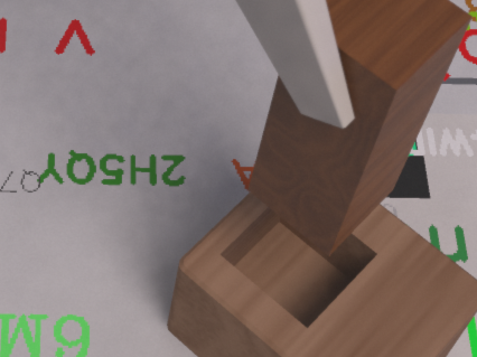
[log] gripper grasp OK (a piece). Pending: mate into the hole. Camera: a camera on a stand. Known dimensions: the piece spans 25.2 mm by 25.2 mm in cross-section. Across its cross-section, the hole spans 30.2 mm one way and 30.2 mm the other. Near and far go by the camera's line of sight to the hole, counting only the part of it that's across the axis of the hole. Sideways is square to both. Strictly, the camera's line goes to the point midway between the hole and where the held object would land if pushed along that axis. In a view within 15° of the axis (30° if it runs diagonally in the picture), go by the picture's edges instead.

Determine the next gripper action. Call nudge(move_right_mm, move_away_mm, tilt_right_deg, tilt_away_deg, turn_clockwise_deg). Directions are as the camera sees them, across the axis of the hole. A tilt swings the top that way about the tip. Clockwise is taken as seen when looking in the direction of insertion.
nudge(0.5, 1.3, 0, 0, 0)
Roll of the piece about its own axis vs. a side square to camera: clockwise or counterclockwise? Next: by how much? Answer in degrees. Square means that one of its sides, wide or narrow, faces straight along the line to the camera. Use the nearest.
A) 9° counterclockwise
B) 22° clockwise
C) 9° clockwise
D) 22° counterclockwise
B
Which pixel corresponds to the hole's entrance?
[299, 254]
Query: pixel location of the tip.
[320, 190]
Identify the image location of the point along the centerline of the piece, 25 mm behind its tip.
[340, 136]
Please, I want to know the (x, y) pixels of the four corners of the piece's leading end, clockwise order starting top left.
[247, 190], [312, 128], [392, 190], [328, 256]
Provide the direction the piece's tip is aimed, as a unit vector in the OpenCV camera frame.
[-0.05, 0.54, 0.84]
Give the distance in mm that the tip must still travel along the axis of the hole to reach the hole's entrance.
36 mm
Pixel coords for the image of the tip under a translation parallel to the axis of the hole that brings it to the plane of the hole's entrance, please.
[295, 257]
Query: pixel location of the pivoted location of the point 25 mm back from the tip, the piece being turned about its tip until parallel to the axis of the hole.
[340, 136]
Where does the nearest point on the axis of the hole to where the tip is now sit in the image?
[323, 187]
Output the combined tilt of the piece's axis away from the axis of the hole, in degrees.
0
